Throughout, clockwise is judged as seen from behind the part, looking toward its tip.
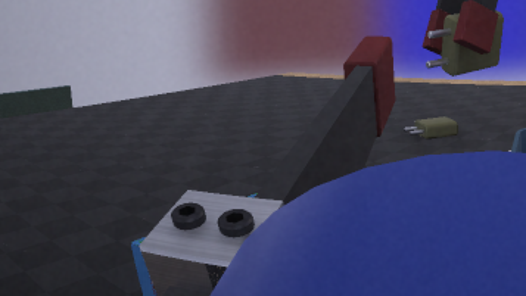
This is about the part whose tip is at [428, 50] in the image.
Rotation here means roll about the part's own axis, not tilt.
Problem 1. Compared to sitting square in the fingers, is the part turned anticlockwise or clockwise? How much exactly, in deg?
25° anticlockwise
